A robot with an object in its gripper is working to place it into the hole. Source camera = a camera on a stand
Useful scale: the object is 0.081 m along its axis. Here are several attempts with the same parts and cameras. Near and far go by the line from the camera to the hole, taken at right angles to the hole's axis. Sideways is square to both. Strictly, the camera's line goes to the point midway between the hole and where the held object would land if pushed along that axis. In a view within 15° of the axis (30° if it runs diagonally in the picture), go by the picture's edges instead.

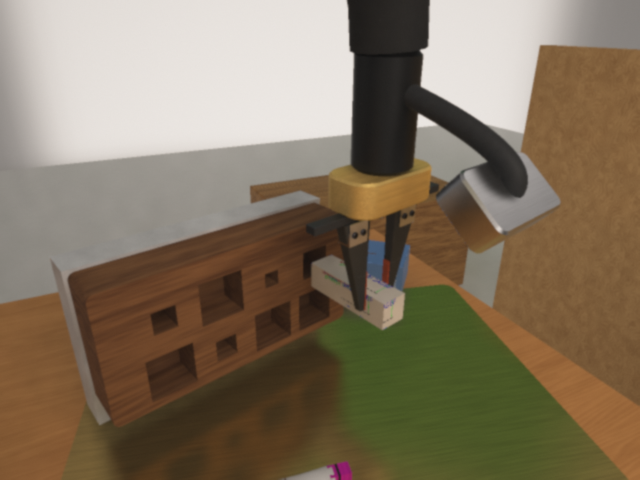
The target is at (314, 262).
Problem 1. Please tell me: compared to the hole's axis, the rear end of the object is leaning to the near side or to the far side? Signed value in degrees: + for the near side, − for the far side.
-1
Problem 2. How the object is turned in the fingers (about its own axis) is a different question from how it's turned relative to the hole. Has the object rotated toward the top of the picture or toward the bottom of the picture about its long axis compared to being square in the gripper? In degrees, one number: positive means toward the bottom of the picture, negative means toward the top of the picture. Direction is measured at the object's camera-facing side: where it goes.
0
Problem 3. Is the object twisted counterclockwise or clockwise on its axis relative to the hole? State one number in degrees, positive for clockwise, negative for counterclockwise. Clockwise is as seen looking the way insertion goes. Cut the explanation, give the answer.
-1
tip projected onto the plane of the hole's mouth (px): (314, 266)
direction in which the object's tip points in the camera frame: [-0.65, -0.33, 0.68]

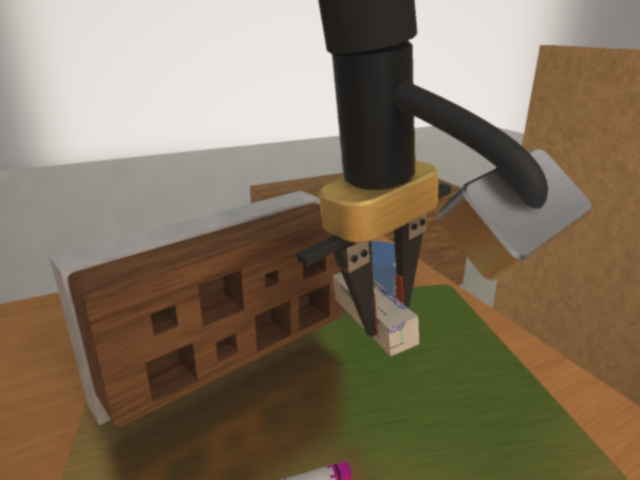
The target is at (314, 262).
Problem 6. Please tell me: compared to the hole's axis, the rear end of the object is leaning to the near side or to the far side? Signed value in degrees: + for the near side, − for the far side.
13
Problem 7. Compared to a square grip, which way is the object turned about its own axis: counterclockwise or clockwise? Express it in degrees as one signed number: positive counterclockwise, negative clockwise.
0
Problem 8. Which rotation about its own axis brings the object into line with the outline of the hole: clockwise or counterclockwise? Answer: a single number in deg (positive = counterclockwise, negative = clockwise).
-7
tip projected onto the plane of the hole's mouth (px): (311, 263)
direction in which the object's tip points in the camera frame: [-0.42, -0.36, 0.84]

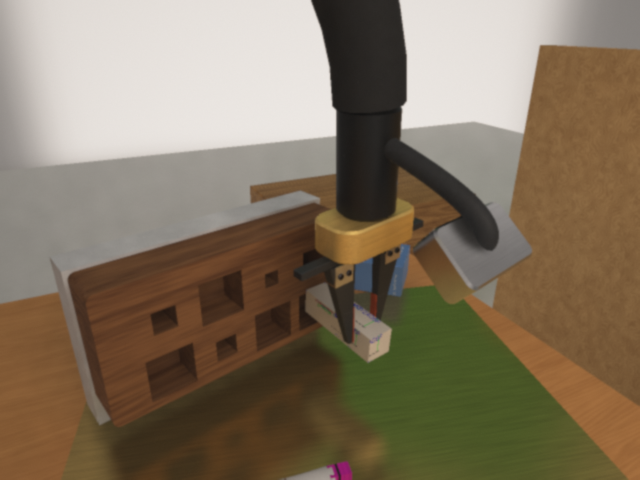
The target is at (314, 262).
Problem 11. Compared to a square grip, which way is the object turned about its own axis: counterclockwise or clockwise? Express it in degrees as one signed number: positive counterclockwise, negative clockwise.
-1
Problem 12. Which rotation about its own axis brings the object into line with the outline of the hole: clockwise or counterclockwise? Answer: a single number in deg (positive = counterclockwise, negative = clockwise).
-1
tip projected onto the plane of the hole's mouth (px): (314, 295)
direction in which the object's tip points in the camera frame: [-0.62, -0.39, 0.69]

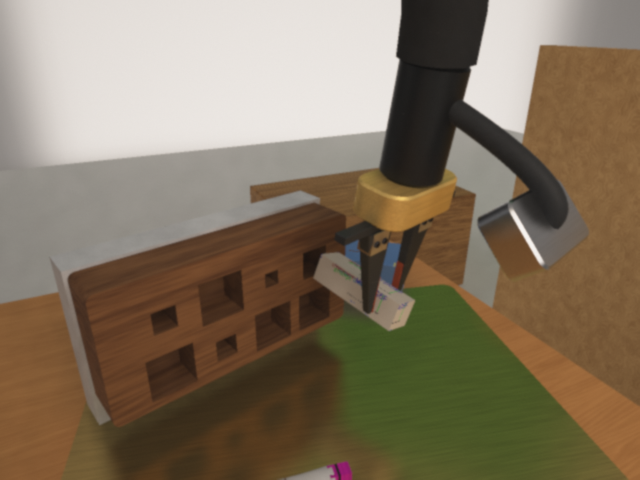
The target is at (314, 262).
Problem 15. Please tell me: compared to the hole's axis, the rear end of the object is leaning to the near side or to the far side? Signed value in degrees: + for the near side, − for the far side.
-9
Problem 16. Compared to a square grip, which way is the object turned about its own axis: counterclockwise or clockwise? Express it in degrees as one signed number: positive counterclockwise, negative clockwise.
-16
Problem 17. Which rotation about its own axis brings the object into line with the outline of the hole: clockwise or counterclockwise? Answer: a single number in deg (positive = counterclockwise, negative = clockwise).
16
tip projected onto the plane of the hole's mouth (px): (316, 259)
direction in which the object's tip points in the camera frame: [-0.70, -0.44, 0.57]
